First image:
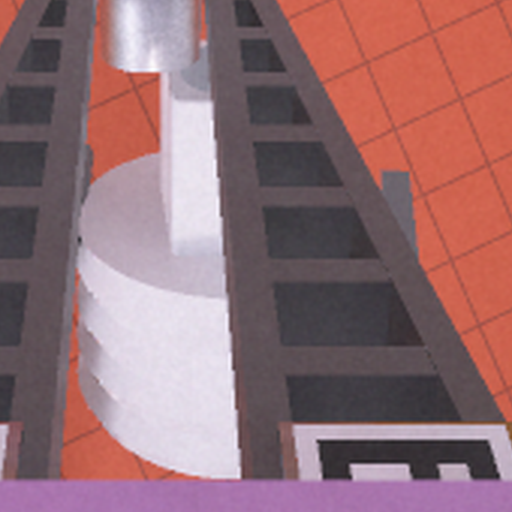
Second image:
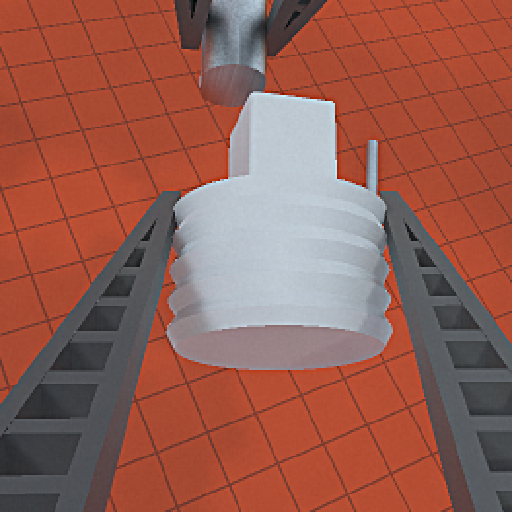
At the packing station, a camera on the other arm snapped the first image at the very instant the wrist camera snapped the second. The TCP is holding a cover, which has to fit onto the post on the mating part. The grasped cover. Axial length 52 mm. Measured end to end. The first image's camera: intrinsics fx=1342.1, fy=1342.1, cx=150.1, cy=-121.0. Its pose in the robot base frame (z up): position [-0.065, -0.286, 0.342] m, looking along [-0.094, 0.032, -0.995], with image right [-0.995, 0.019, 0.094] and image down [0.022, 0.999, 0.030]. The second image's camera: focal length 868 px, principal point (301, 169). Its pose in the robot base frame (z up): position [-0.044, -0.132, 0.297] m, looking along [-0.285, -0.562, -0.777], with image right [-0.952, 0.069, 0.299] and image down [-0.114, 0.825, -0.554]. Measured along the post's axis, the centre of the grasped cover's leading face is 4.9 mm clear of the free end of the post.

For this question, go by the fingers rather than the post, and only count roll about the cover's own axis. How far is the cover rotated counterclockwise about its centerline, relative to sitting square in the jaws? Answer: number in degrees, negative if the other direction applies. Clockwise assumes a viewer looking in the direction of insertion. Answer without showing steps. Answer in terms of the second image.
-14.6
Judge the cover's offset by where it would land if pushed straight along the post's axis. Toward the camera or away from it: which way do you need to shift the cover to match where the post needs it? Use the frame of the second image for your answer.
Toward
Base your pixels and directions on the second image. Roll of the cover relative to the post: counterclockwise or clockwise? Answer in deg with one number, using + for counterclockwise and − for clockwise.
-3.5
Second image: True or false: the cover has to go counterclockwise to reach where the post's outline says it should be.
True.
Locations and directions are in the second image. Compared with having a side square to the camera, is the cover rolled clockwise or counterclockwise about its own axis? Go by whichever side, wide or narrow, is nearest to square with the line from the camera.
Clockwise
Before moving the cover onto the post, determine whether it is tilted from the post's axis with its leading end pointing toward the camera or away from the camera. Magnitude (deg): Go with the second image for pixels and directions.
0.3° toward
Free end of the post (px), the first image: (150, 47)
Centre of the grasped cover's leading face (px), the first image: (230, 68)
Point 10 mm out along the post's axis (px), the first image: (150, 113)
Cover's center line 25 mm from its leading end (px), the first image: (228, 224)
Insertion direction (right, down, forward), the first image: [0.00, -0.97, -0.23]
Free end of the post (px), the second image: (232, 86)
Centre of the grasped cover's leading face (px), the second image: (280, 120)
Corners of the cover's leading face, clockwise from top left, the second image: (251, 90), (336, 101), (305, 146), (228, 138)
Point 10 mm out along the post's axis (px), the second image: (231, 127)
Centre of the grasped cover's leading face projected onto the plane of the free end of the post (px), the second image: (280, 101)
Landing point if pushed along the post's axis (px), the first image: (231, 36)
